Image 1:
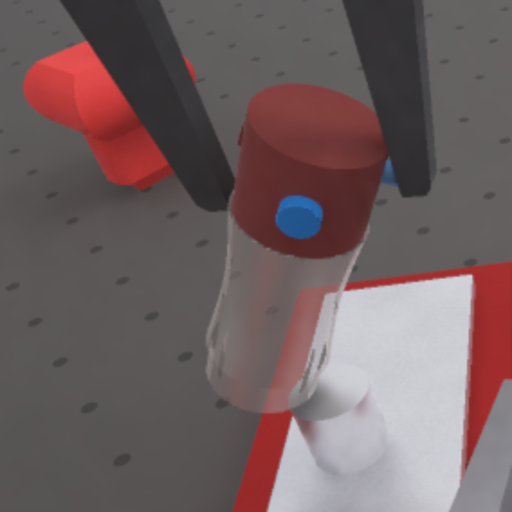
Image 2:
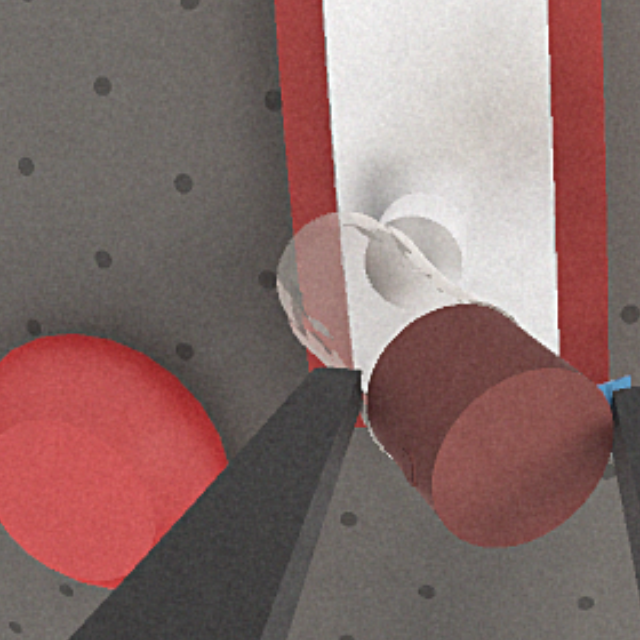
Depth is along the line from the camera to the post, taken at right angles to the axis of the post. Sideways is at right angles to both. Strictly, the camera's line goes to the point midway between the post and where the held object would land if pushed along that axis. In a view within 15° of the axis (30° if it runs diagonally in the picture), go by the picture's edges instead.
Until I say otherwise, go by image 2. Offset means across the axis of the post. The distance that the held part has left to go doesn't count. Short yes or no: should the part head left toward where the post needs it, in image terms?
No

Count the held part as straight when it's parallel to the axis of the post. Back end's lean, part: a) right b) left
a

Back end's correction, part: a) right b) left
b
